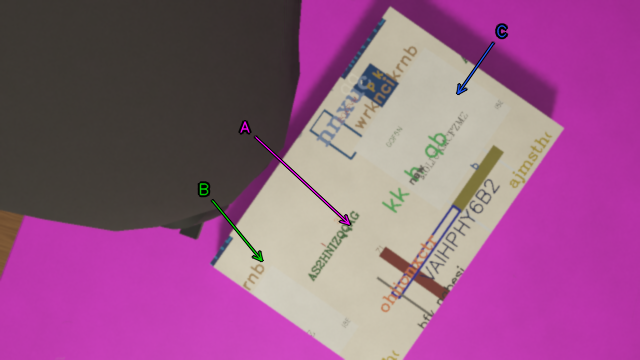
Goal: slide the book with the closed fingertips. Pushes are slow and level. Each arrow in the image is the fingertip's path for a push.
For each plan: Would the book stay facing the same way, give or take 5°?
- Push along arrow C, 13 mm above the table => Yes
